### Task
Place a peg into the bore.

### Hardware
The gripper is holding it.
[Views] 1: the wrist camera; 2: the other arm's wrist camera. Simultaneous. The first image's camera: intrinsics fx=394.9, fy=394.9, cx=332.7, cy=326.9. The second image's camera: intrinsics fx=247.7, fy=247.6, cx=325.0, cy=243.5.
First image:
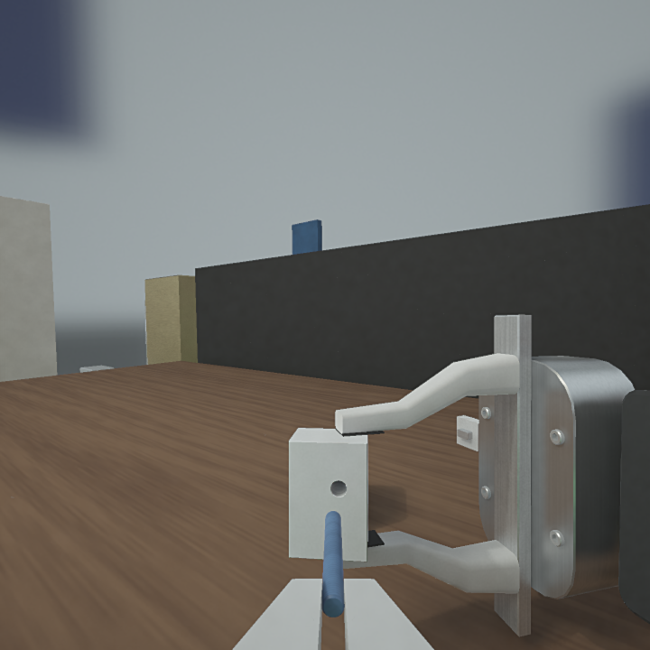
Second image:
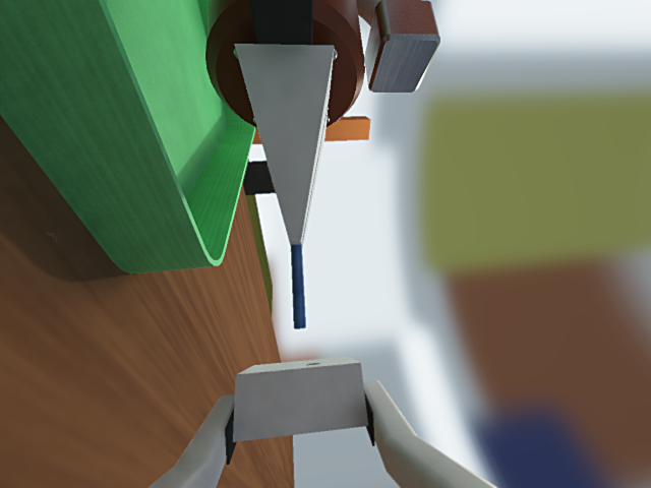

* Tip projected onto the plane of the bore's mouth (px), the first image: (336, 500)
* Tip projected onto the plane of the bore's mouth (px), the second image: (301, 364)
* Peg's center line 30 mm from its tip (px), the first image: (333, 588)
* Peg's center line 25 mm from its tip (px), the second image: (296, 257)
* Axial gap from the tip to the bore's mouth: 11.3 mm
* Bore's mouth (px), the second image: (312, 364)
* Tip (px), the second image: (300, 328)
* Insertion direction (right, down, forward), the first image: [0.10, 0.00, 1.00]
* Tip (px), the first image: (333, 518)
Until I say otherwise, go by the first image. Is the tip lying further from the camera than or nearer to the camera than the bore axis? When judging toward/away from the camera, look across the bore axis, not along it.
Further
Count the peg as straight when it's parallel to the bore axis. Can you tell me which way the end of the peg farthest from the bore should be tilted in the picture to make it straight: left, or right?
Left
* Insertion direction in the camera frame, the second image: [0.08, 0.94, -0.34]
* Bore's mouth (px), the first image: (338, 488)
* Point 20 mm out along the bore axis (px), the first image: (332, 520)
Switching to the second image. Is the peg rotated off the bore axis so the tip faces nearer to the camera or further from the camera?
Further
